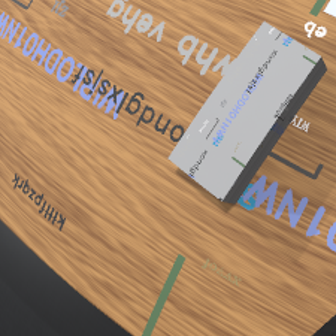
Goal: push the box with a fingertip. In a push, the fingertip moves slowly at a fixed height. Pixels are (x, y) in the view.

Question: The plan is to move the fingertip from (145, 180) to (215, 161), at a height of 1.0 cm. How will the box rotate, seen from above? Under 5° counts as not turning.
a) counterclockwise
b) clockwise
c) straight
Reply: a
